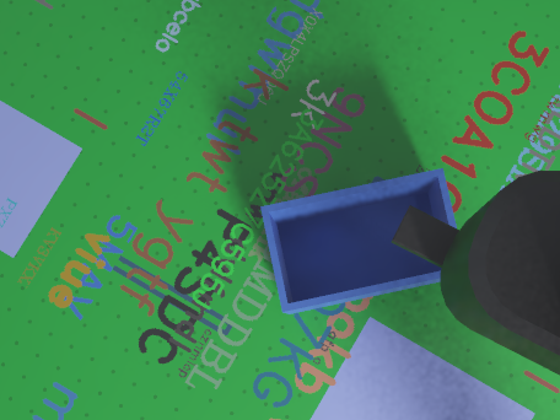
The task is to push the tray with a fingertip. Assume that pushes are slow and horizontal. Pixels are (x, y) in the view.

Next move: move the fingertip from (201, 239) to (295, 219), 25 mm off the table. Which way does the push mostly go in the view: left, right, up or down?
right

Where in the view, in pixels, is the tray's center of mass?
(362, 245)

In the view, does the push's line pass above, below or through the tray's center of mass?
Above it

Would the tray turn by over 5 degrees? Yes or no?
Yes
